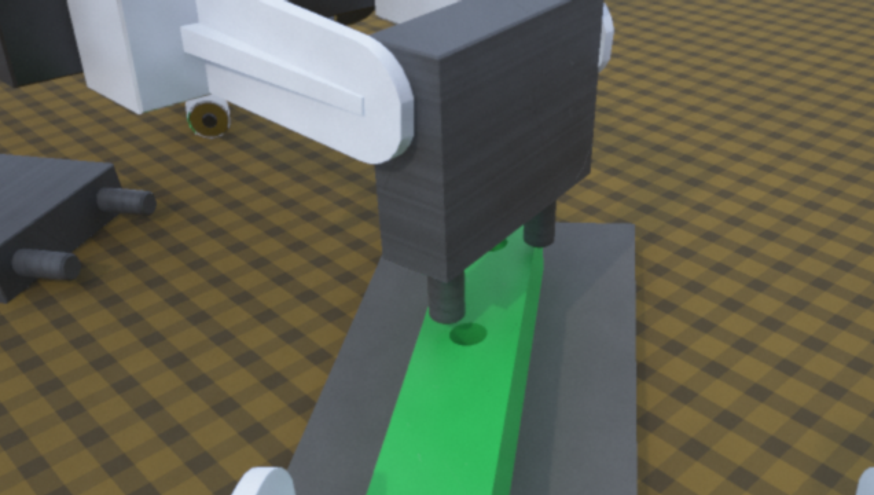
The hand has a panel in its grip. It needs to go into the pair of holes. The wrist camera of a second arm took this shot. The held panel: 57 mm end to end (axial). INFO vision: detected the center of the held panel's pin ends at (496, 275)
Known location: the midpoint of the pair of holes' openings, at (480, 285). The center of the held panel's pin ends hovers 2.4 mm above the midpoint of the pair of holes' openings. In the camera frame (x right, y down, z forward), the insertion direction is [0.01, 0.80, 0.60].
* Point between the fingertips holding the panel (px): (520, 78)
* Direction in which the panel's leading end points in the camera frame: [-0.06, 0.80, 0.60]
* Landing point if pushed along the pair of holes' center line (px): (496, 284)
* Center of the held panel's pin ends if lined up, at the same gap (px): (479, 275)
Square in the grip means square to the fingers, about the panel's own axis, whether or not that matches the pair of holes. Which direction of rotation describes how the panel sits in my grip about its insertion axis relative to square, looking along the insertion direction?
Counterclockwise
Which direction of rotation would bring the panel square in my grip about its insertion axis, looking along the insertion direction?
Clockwise
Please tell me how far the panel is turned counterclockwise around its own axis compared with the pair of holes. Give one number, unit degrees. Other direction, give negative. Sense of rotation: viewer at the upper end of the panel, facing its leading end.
-26.6
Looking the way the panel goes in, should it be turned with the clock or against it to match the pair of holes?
Against it
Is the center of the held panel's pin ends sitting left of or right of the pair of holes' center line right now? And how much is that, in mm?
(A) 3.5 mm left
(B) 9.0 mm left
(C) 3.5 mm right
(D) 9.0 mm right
C
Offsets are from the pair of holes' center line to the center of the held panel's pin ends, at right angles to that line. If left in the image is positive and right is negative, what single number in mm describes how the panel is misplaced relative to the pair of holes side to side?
-3.5 mm
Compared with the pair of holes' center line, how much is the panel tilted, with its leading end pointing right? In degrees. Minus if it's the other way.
-3.9
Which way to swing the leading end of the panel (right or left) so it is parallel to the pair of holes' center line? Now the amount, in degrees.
Right, 3.9°
